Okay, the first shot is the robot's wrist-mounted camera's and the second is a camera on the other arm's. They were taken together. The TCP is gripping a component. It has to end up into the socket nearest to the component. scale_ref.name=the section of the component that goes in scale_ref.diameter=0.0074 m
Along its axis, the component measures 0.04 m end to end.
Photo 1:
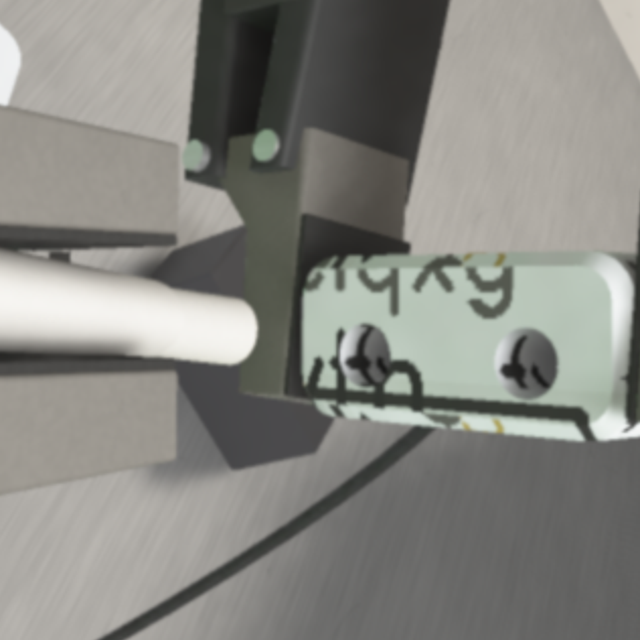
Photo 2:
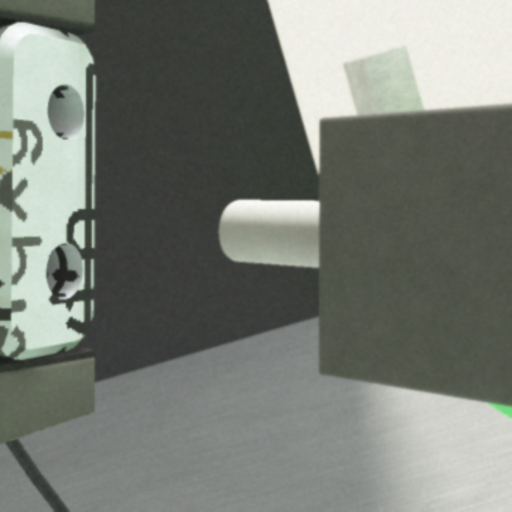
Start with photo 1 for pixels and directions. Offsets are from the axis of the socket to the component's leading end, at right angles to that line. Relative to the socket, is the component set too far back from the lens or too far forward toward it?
Too far forward toward the lens, 7 mm.

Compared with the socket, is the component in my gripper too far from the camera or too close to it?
It's too close to the camera.

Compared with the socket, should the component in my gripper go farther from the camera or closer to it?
It should go farther from the camera.

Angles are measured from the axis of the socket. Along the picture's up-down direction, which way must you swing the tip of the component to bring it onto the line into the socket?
Upward

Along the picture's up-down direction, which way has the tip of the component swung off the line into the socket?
Downward

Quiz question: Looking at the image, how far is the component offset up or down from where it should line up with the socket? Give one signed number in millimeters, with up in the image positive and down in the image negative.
+3 mm
